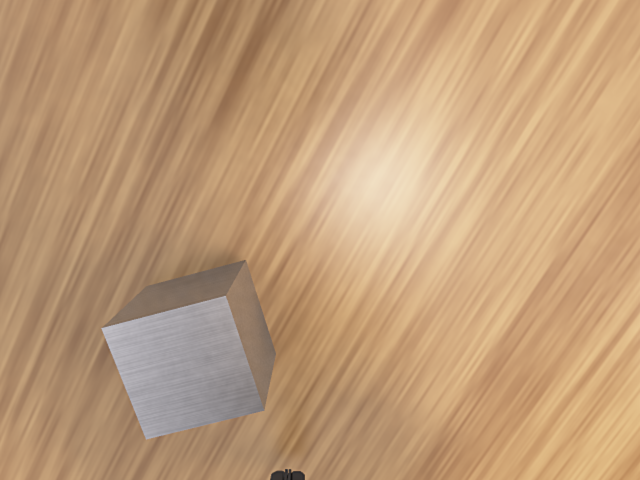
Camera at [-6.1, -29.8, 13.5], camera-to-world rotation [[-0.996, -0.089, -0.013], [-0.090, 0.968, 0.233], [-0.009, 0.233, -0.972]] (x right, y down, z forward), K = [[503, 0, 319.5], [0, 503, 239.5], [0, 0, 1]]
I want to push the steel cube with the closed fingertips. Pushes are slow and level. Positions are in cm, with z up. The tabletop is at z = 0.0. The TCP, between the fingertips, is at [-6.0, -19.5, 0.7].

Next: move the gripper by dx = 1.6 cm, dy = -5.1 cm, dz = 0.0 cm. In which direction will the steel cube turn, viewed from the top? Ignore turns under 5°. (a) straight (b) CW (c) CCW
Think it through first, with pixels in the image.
The push goes from [288, 478] to [243, 312].
In the image, it goes mostly up.
The center of mass is at [199, 342]. Projected to the push's height, it's at [206, 329].
The push's line passes right of the center of mass.
Pushing up, right of the center of mass, turns it counterclockwise.
Answer: c

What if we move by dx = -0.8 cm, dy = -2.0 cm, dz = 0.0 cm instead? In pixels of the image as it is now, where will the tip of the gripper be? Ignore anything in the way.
[321, 421]
